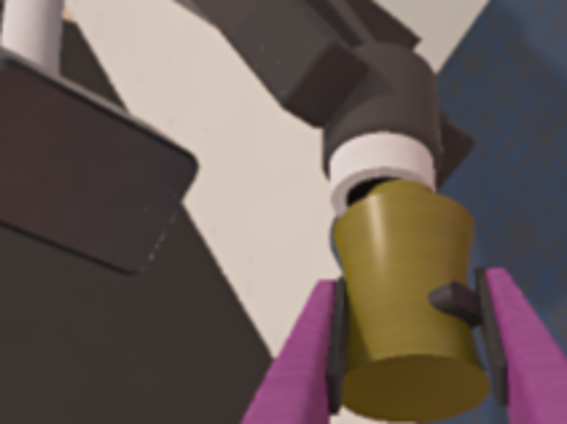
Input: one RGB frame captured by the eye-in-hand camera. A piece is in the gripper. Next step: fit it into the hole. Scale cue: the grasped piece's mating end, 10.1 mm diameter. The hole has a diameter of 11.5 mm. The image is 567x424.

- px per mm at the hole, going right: 6.6
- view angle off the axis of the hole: 53.2 degrees
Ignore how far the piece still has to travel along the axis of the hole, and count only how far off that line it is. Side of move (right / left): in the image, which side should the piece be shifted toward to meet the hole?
Left
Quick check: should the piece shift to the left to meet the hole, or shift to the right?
It should shift to the left.
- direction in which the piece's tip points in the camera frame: [-0.02, -0.85, 0.53]
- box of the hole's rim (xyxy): [345, 176, 420, 221]
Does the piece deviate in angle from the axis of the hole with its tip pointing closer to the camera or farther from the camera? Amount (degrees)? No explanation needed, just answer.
0.0 degrees
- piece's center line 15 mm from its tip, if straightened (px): [406, 295]
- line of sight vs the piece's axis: 53.4 degrees
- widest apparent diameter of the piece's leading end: 71 px
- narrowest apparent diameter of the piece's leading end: 42 px
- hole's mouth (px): [382, 199]
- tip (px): [401, 201]
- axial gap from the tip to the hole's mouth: 1.05 cm
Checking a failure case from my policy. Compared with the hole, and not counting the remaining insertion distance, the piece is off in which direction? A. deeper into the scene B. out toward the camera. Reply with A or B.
B
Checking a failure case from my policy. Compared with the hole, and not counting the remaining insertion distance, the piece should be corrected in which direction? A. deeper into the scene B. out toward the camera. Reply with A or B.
A
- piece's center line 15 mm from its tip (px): [407, 295]
